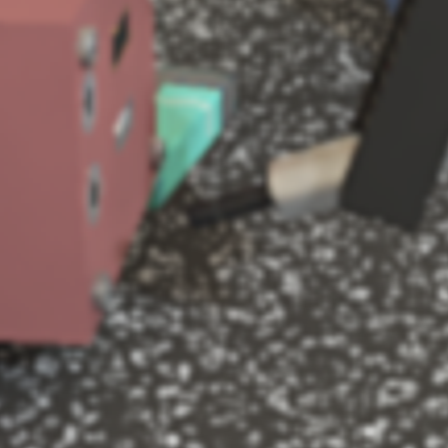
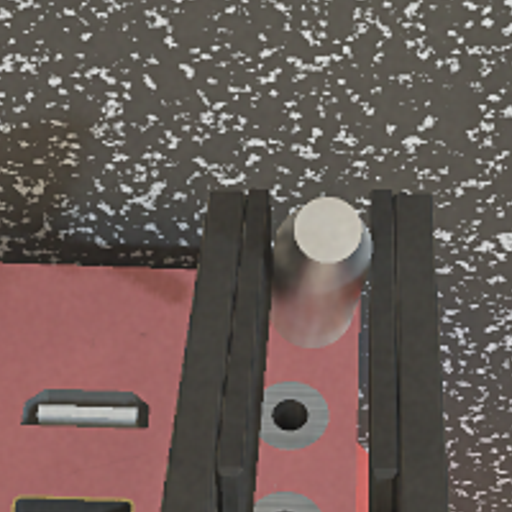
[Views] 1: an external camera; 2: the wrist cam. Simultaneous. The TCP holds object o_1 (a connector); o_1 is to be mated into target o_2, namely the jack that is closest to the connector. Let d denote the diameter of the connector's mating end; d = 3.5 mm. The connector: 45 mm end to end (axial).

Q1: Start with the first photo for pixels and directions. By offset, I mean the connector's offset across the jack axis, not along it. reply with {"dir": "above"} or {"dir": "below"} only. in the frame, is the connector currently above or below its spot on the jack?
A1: {"dir": "below"}

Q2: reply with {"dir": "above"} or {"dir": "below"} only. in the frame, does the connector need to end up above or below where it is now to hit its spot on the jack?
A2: {"dir": "above"}

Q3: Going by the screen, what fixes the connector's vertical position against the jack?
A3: Bring it higher

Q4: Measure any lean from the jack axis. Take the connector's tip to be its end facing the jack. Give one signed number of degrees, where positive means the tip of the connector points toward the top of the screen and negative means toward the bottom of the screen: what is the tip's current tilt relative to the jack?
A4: -18

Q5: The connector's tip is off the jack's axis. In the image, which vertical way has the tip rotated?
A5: Down

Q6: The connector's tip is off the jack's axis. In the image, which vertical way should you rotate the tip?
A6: Up

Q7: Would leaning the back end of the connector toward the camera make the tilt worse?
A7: Yes
